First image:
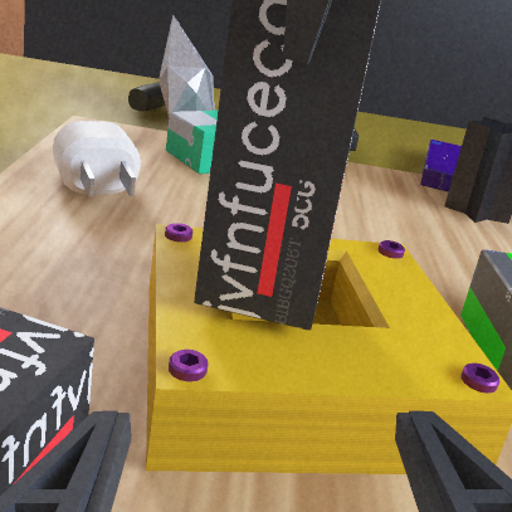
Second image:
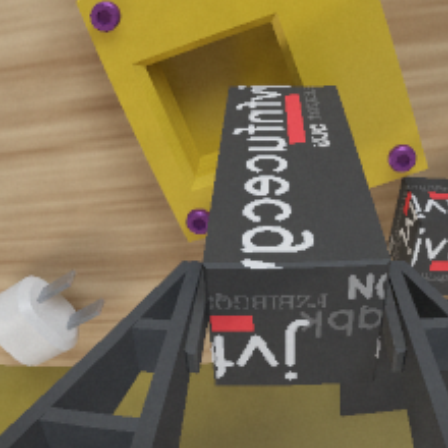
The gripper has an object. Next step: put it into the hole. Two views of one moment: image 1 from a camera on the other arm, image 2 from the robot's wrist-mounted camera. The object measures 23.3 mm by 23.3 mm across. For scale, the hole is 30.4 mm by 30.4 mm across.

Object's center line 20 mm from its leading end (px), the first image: (277, 202)
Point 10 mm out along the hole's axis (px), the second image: (227, 125)
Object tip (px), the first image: (262, 289)
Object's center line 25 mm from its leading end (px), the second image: (286, 190)
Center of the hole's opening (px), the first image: (293, 280)
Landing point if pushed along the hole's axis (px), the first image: (260, 300)
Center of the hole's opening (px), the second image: (230, 107)
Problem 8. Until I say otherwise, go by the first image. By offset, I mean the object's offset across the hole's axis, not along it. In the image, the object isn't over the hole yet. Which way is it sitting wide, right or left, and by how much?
Left, 6 mm
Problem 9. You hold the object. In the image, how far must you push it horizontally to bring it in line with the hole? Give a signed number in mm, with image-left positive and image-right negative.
-6 mm
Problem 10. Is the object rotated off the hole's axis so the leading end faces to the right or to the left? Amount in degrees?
Right, 1°
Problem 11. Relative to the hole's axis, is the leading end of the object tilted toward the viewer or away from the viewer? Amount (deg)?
Away, 1°
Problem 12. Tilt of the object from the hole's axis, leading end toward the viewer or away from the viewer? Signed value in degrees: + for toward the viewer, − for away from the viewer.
-1
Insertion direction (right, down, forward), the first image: [-0.15, 0.91, 0.38]
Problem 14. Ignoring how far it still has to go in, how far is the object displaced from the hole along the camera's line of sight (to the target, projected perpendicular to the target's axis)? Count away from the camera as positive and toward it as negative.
-11 mm
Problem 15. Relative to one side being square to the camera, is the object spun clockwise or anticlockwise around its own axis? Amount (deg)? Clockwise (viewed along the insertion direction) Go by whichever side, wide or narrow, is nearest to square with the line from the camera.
Clockwise, 6°
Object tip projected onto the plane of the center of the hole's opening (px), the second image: (282, 129)
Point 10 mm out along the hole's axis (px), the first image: (301, 241)
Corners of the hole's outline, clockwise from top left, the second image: (143, 69), (271, 23), (315, 144), (194, 182)
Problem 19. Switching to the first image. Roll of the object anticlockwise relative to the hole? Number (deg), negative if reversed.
-19
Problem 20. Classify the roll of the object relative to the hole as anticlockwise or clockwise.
Clockwise
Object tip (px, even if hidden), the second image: (282, 134)
